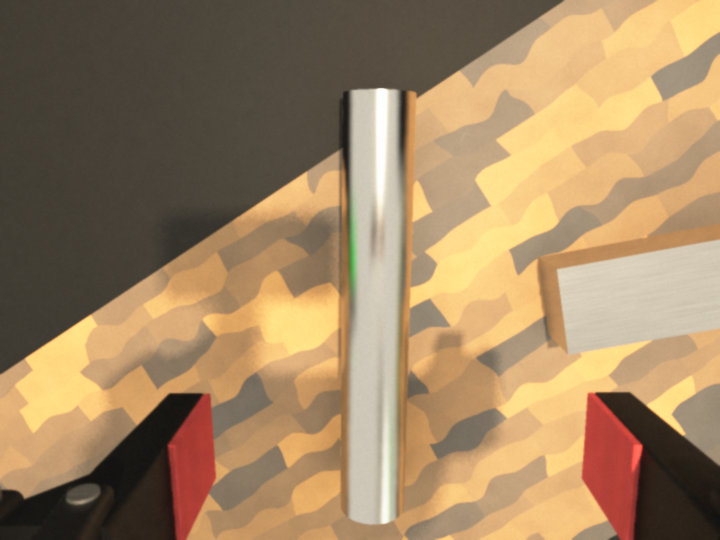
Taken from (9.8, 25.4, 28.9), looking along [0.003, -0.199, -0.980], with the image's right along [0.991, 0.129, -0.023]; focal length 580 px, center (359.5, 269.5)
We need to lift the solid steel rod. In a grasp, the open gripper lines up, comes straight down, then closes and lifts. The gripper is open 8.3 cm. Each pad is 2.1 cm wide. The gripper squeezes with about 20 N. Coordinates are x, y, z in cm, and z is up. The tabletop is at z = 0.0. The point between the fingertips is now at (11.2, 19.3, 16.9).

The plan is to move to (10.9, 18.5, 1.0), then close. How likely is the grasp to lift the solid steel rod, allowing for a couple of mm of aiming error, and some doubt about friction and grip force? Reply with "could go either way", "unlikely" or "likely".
could go either way
